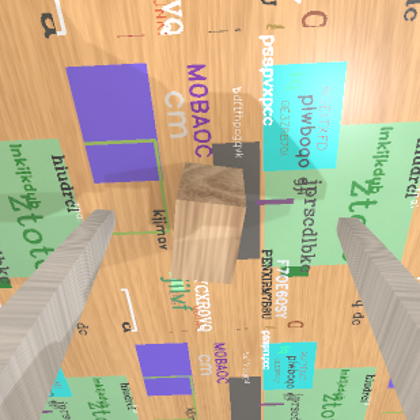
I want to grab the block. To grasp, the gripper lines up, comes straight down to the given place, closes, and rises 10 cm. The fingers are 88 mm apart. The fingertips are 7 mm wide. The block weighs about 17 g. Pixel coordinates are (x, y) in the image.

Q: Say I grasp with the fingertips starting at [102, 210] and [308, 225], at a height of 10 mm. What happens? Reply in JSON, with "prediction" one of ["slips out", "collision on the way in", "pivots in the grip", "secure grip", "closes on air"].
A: {"prediction": "secure grip"}
